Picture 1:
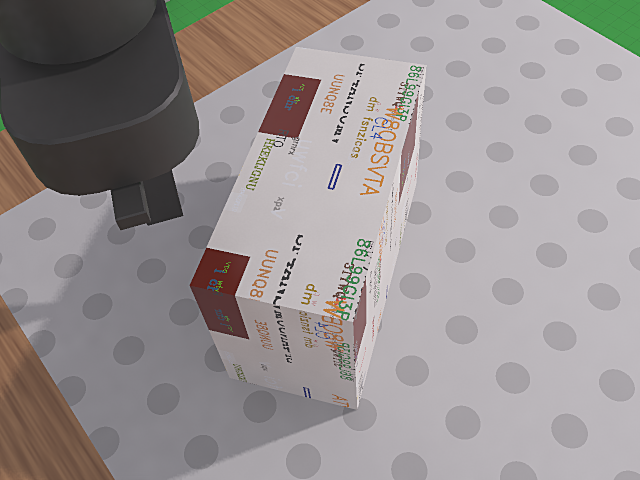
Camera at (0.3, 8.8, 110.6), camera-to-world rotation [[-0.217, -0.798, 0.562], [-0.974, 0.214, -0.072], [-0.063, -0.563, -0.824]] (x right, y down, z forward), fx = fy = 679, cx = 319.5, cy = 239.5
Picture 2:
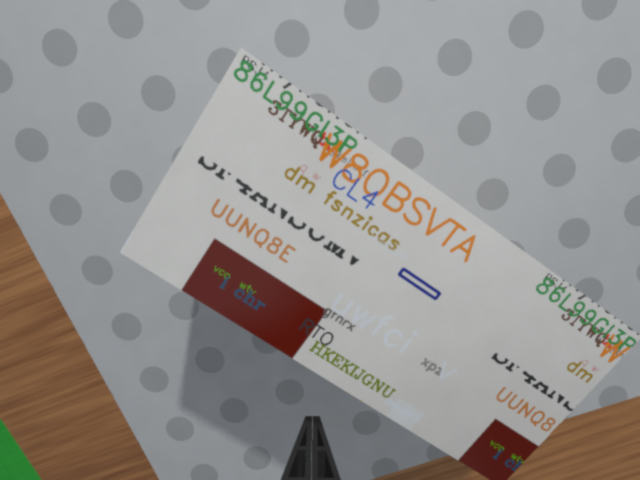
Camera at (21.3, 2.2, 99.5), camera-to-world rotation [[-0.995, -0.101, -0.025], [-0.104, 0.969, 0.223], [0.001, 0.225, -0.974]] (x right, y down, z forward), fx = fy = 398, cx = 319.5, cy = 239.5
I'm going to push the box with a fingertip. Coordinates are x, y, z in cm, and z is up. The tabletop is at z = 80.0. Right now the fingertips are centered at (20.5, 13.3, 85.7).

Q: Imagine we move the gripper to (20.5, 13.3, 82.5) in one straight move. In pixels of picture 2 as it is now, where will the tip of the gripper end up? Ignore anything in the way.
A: (313, 387)

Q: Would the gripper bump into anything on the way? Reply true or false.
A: false

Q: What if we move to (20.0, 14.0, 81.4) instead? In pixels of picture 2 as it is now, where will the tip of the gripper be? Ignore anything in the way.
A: (320, 387)

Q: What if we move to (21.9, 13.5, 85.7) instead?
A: (274, 433)

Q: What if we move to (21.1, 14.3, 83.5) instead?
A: (295, 418)
